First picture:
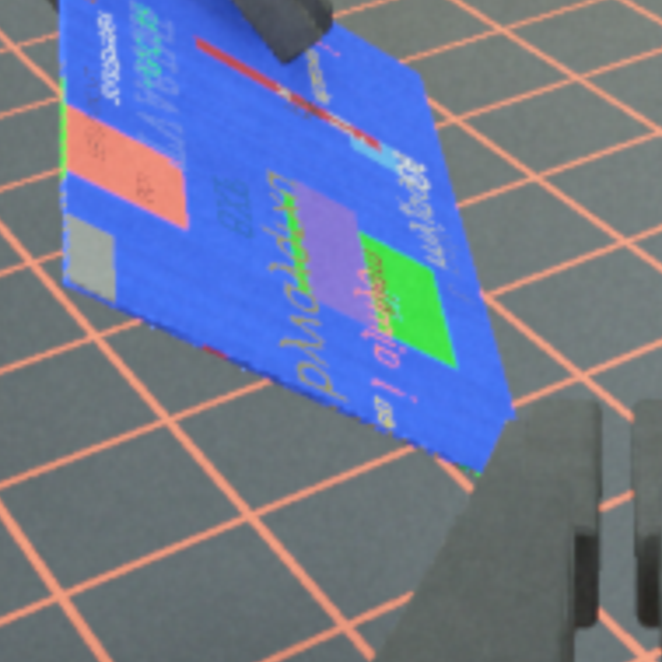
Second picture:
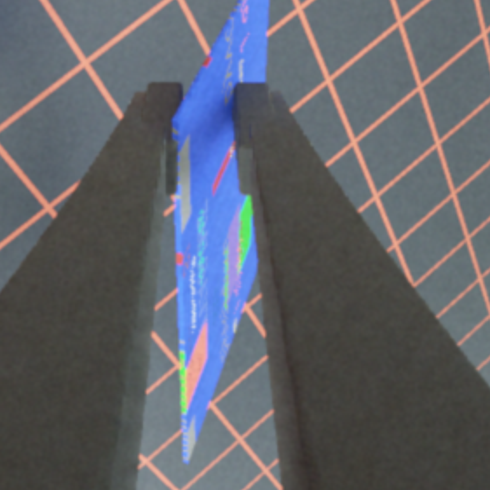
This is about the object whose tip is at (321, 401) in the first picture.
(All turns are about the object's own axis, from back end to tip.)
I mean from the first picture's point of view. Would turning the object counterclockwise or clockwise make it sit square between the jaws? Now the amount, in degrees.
Clockwise, 17.1°

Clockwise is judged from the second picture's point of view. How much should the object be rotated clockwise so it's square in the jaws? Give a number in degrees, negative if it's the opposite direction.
-17.1
